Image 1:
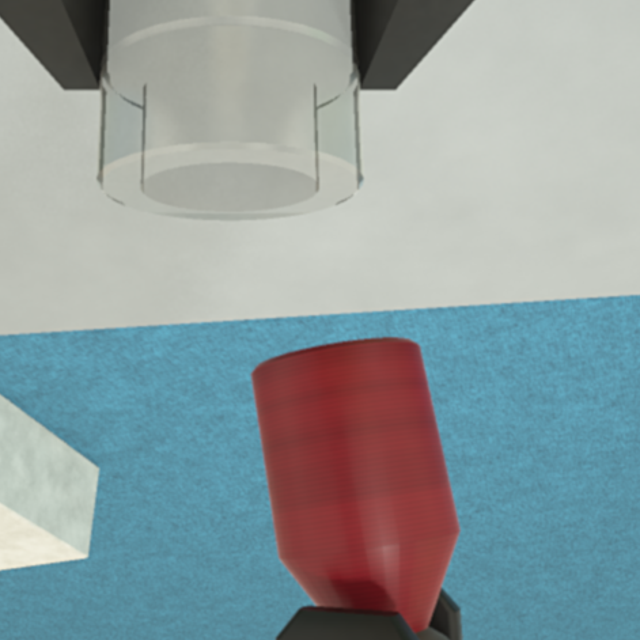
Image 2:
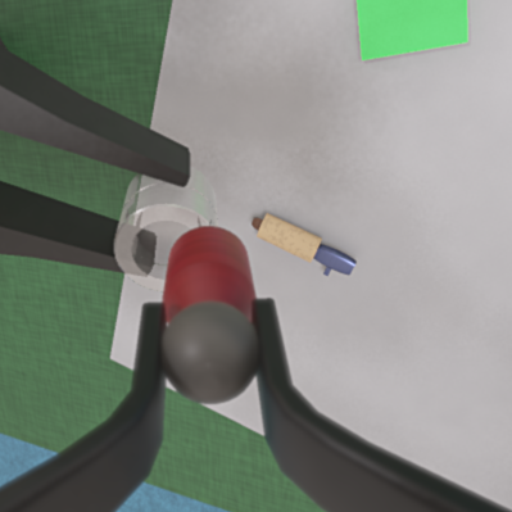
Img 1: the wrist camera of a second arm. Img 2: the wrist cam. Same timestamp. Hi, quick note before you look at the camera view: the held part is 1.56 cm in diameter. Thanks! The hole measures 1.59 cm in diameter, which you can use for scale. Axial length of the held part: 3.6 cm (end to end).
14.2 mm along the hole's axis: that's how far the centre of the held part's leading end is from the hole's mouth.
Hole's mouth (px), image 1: (230, 189)
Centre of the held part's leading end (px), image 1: (334, 356)
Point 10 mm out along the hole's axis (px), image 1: (230, 300)
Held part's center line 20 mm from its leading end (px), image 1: (377, 592)
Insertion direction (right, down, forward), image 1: [0.00, -0.96, 0.27]
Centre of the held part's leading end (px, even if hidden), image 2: (208, 262)
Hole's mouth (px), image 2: (167, 251)
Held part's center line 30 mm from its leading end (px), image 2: (210, 355)
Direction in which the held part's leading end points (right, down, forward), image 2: [0.01, -0.37, 0.93]
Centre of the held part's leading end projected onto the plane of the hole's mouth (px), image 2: (206, 225)
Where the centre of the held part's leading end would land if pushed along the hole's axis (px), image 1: (329, 206)
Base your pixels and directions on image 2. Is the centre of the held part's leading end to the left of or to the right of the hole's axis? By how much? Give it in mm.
Right, 8.7 mm
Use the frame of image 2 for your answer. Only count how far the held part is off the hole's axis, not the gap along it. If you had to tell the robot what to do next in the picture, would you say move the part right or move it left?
I'd say move it left.
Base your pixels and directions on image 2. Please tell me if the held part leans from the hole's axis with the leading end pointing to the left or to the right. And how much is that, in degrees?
Right, 1°
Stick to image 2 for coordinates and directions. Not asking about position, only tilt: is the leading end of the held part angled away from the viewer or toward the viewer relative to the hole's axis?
Away
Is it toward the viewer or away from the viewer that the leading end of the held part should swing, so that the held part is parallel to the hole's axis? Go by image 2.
Toward
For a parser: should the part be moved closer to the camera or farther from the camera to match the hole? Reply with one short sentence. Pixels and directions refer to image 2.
It should be moved farther from the camera.
